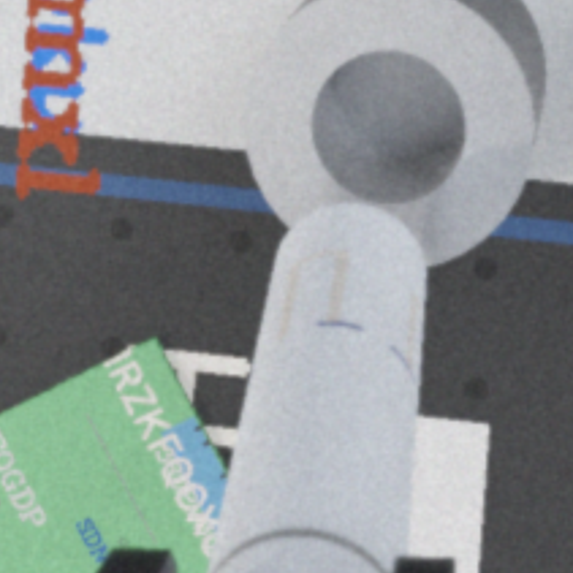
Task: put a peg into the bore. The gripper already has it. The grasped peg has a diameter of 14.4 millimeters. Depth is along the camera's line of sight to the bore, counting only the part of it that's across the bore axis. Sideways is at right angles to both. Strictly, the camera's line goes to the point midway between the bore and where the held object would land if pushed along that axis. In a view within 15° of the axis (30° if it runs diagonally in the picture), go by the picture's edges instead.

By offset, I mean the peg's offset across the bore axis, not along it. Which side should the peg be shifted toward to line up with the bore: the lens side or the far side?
the lens side

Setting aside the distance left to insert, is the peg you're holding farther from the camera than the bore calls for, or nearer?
Farther

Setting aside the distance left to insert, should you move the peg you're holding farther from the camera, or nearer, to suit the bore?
Nearer

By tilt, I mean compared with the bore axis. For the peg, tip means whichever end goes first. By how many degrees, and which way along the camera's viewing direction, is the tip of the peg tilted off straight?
5° toward the camera

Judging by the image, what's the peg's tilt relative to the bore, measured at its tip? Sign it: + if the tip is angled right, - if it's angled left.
-7°

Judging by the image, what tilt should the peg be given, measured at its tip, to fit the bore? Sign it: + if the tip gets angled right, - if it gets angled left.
7°
